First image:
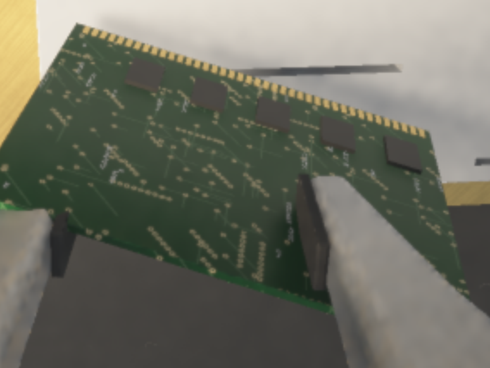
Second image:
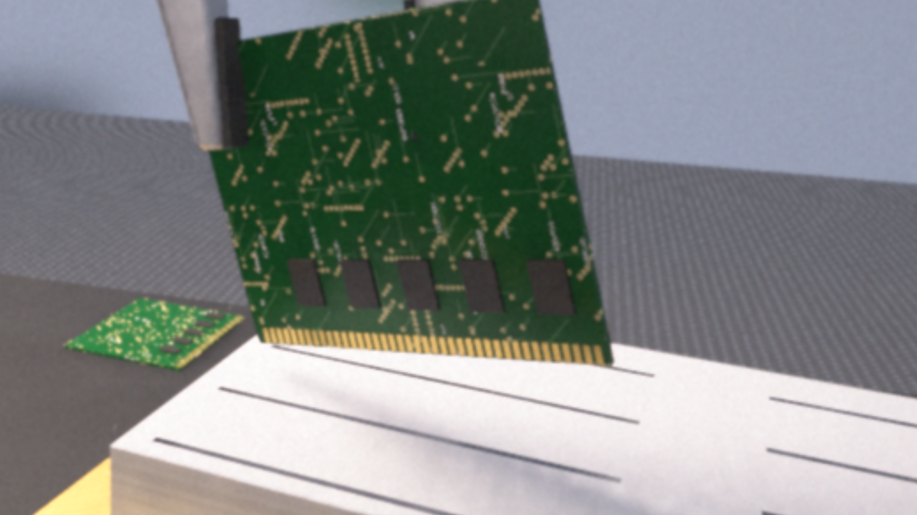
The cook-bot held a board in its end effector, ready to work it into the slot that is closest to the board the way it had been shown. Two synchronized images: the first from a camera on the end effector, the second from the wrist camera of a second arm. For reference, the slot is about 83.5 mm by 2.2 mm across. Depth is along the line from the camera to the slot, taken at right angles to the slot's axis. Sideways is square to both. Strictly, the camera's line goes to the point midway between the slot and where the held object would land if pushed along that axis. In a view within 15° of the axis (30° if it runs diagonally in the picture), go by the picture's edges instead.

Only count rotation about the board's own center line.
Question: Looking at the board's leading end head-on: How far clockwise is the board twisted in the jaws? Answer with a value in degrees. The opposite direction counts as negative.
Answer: -14
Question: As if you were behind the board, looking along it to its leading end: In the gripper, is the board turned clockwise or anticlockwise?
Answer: Clockwise
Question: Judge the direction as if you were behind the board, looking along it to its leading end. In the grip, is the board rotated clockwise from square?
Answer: Yes
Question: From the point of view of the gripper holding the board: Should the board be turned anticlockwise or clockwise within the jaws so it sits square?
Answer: Anticlockwise
